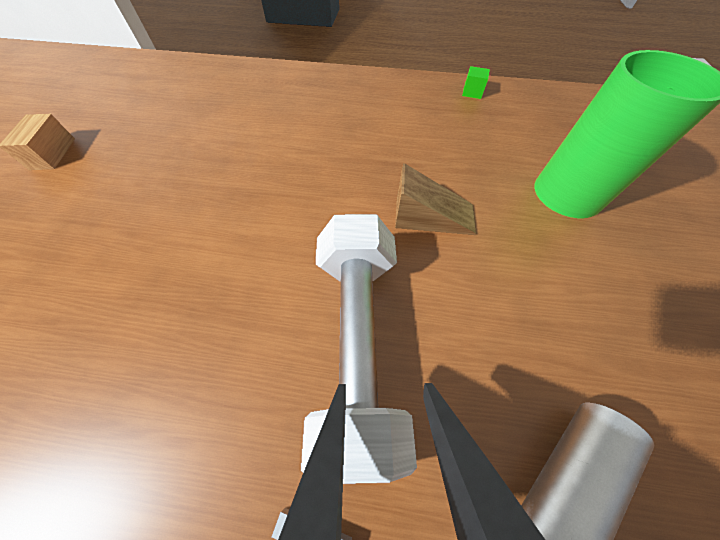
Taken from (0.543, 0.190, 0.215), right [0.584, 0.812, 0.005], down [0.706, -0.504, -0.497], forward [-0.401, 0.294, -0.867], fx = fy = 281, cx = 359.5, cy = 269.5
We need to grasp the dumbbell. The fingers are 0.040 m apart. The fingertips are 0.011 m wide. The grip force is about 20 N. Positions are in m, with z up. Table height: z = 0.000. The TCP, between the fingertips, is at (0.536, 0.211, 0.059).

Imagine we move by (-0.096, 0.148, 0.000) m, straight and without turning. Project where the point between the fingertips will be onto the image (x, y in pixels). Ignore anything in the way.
(455, 170)

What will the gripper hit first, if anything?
Nothing

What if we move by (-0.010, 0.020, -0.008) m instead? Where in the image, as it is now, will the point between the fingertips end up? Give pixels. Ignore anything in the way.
(400, 353)

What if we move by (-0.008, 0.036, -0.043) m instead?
(413, 355)

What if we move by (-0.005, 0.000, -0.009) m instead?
(377, 383)

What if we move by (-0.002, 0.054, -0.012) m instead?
(450, 334)
